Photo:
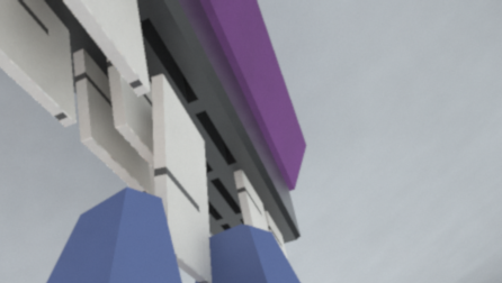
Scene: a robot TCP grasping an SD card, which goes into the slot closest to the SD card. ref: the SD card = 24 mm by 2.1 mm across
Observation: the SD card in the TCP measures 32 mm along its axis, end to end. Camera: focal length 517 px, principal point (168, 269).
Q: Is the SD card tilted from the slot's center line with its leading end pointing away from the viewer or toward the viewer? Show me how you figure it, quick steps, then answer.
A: Leading end at (180, 111)
30 mm back along its center line: (187, 259)
If it were straight, that would be at (205, 252)
The difference has a component of 5.0 px away from the viewer
At about 2.21 px/mm, that's 5.0 / 2.21 = 2.3 mm
Its back end leans asin(2.3 / 30) = 4° that way, so its leading end points toward the viewer
Answer: toward
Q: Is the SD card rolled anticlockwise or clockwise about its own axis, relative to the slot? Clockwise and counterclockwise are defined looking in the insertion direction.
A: clockwise
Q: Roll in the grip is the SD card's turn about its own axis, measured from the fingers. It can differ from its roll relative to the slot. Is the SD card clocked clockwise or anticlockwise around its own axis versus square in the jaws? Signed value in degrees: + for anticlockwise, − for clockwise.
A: -28
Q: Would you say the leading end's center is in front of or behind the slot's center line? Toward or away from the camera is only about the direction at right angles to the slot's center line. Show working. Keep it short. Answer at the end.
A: Leading end at (180, 111), slot at (170, 65)
Gap along the axis ≈ 8.3 mm
Pushed straight in, it lands at (174, 78)
Its miss has a component of 13.1 px away from the viewer
Scale that way ≈ 3.66 px/mm
Offset = 13.1 / 3.66 = 3.6 mm
Answer: behind
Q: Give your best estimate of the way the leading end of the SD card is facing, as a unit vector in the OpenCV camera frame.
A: [-0.03, -0.96, 0.29]
